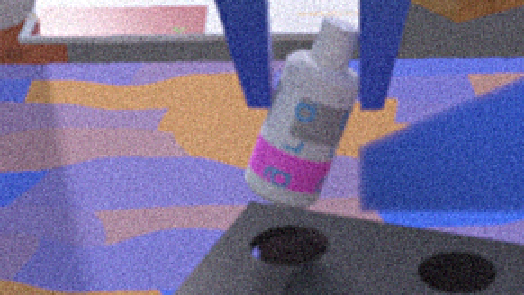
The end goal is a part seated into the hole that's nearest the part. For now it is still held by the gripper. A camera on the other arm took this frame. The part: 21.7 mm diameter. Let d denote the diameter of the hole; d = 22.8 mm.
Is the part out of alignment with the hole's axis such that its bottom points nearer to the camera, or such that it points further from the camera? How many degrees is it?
7° nearer
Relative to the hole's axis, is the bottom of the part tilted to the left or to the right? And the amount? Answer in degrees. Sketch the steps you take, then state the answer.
Bottom at (278, 194)
50 mm back along its center line: (338, 34)
If it were straight, that would be at (269, 29)
The difference has a component of 69.2 px to the right
At about 3.76 px/mm, that's 69.2 / 3.76 = 18.4 mm
Its rear end leans asin(18.4 / 50) = 22° that way, so its bottom points to the left
Answer: 22° left
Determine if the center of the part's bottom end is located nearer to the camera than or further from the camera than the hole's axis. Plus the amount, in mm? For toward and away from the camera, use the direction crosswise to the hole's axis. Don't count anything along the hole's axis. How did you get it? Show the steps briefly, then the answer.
Bottom at (278, 194), hole at (289, 244)
Gap along the axis ≈ 13.5 mm
Pushed straight in, it lands at (281, 234)
Its miss has a component of 10.6 px further from the camera
Scale that way ≈ 1.77 px/mm
Offset = 10.6 / 1.77 = 6.0 mm
Answer: 6.0 mm further
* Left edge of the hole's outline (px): (249, 246)
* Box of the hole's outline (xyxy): [249, 225, 329, 265]
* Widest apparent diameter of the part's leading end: 62 px
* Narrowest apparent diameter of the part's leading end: 21 px
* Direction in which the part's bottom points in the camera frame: [-0.39, 0.86, 0.33]
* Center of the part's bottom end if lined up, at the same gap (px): (287, 204)
